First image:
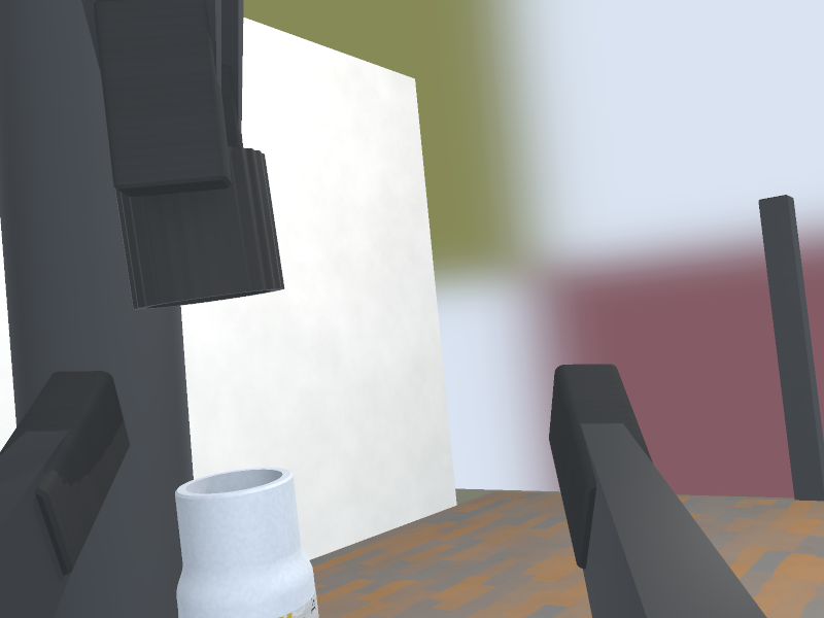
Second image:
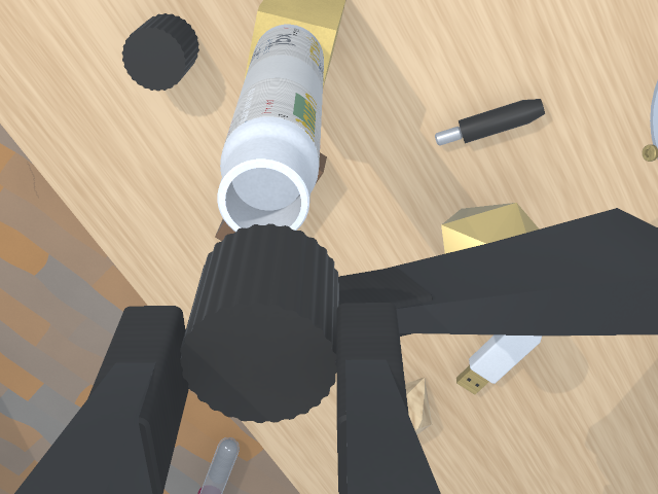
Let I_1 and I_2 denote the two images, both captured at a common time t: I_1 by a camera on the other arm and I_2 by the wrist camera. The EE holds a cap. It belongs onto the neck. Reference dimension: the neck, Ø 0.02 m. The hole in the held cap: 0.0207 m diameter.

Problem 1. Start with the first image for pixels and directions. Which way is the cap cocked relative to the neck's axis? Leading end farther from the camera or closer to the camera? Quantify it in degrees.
Closer, 1°
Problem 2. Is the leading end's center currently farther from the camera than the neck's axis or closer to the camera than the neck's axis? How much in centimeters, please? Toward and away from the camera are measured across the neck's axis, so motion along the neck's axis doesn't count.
Closer, 0.4 cm
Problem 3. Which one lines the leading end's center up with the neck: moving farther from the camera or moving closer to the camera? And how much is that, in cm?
Farther, 0.4 cm
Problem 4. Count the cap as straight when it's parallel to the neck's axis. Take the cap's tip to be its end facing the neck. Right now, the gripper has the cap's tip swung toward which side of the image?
Right
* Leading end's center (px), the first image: (210, 299)
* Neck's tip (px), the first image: (234, 480)
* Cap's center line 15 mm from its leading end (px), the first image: (197, 210)
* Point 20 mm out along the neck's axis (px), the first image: (221, 365)
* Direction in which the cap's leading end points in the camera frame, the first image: [0.15, 0.99, 0.01]
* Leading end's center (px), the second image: (270, 282)
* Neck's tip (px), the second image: (263, 202)
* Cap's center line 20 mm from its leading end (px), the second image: (260, 354)
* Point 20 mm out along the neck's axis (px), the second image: (254, 249)
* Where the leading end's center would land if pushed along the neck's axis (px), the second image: (281, 202)
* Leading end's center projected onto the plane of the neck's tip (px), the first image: (231, 486)
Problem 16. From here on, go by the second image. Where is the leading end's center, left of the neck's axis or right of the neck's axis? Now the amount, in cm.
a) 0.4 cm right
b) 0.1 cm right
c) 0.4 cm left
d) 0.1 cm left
a
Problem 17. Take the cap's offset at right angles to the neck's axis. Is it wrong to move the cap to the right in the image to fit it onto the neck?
Yes
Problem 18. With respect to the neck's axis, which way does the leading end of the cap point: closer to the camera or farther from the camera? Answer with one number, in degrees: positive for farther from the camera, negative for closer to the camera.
-2
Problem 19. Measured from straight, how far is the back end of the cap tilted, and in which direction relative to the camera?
2°, away from the camera
